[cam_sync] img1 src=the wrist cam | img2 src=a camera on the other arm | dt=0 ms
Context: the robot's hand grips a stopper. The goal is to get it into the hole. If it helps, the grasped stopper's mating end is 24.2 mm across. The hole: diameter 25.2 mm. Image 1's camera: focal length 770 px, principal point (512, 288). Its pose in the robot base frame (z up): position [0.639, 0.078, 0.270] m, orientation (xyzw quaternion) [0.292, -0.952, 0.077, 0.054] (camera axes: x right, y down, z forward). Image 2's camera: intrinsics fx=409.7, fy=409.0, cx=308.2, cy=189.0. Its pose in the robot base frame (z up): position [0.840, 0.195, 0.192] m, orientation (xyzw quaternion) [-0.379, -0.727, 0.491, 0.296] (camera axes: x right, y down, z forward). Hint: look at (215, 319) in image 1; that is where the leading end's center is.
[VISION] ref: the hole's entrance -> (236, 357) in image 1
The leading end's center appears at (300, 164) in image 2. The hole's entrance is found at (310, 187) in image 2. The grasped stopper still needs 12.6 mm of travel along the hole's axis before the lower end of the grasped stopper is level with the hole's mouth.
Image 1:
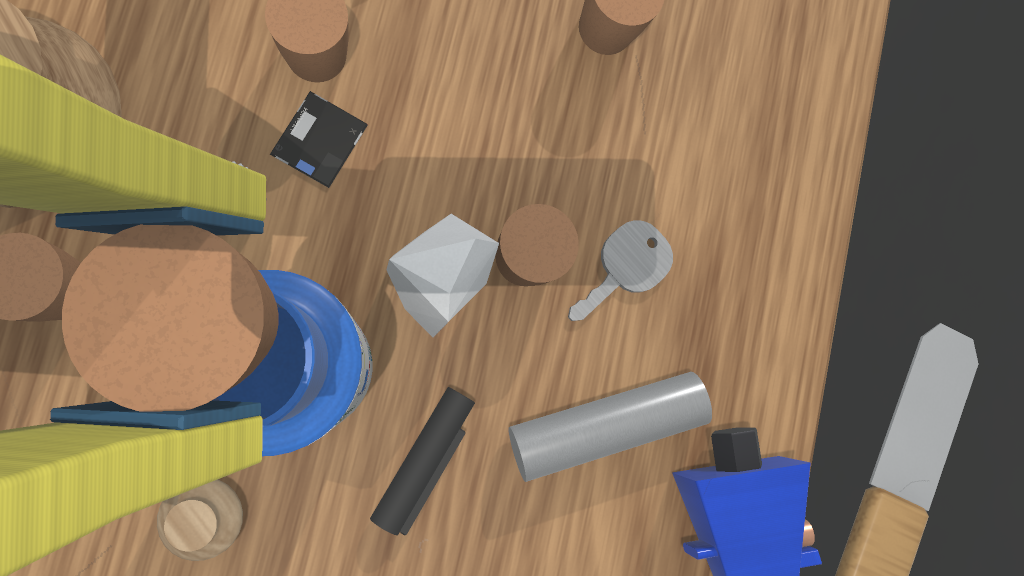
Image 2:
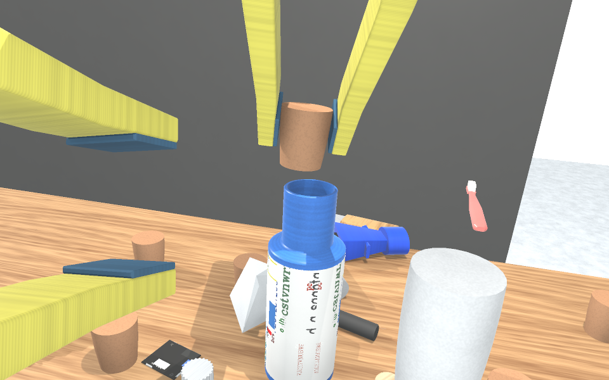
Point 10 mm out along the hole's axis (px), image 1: (224, 356)
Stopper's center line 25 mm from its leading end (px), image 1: (174, 317)
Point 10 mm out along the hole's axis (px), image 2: (312, 169)
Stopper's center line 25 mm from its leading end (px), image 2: (306, 116)
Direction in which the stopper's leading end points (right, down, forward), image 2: [-0.12, 0.93, 0.34]
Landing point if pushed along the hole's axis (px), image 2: (299, 187)
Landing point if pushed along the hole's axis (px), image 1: (230, 324)
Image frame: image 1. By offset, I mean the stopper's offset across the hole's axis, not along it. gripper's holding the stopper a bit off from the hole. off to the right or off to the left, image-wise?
to the left
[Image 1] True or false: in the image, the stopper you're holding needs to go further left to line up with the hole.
False
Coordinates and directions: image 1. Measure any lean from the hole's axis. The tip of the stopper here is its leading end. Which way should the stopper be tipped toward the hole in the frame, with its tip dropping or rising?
dropping
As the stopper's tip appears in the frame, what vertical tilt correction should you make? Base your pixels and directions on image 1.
Tip tilted down
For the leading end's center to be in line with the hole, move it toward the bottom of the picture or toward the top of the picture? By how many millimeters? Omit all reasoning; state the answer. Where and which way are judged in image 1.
Down, 6.2 mm
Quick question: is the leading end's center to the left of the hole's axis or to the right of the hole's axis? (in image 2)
Left
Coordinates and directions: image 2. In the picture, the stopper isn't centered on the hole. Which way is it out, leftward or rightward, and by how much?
Leftward, 6.1 mm
